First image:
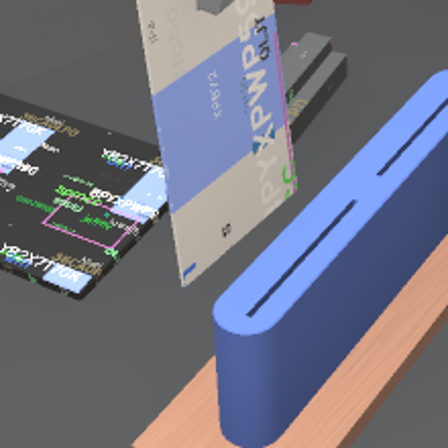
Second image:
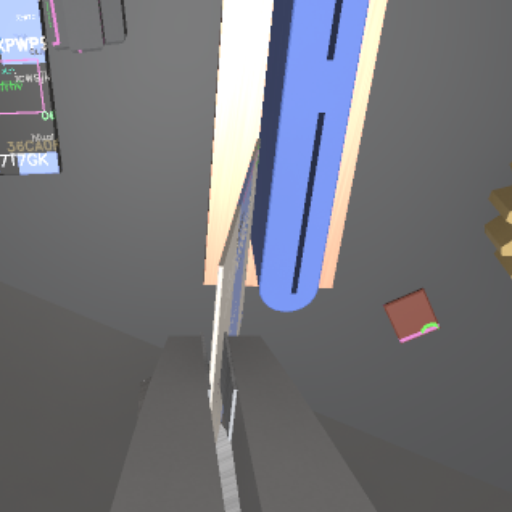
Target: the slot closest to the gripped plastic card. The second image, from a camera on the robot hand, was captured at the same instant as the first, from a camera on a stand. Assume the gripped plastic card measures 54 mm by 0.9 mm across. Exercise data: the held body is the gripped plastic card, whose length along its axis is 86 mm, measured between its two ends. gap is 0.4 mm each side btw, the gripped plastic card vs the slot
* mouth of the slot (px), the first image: (304, 255)
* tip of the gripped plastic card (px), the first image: (242, 236)
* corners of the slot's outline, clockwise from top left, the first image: (352, 200), (357, 202), (252, 316), (246, 313)
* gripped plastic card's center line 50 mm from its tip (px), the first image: (218, 68)
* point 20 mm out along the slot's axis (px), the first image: (303, 196)
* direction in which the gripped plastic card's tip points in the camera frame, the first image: [0.12, 0.94, 0.32]
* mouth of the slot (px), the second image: (306, 210)
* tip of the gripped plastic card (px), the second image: (249, 234)
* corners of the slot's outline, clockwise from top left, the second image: (318, 115), (324, 115), (296, 292), (291, 292)
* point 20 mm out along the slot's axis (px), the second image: (317, 243)
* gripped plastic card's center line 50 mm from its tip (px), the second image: (230, 313)
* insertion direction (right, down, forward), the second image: [0.06, -0.59, 0.80]
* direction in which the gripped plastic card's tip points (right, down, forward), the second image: [0.22, -0.51, 0.83]
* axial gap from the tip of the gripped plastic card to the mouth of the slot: 4 mm
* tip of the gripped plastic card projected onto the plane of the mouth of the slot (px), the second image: (248, 228)
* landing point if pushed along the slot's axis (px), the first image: (243, 247)
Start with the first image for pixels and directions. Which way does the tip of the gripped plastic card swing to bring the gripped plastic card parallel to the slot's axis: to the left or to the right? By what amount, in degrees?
left, 5 degrees
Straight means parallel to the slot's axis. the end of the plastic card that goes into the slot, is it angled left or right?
right
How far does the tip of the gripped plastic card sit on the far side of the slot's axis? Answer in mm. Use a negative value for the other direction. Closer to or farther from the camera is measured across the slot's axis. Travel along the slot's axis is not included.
4
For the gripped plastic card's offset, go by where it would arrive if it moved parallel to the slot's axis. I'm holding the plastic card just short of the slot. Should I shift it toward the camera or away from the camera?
I should shift it toward the camera.
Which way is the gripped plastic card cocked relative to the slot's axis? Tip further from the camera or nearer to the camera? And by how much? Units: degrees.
nearer, 9 degrees
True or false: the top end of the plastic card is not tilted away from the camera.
False
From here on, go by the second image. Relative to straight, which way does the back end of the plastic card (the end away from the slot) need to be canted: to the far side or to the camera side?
Far side
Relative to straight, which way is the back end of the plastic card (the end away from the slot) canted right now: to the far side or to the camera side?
Camera side
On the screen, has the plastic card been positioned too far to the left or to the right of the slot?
It has been positioned too far to the left.
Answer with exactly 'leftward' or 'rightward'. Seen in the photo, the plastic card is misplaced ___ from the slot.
leftward
